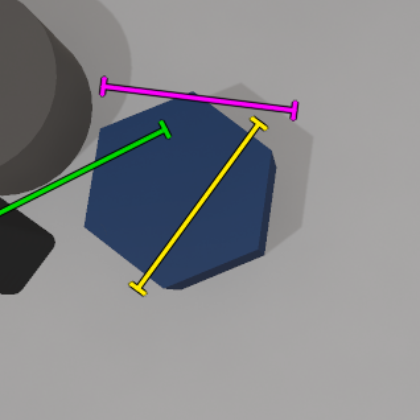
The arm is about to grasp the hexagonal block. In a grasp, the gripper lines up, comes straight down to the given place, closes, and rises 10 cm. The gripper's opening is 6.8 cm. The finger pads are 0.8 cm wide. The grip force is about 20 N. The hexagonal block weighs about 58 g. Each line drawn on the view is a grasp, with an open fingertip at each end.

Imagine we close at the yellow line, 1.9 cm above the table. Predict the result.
It's held firmly, and lifts cleanly.
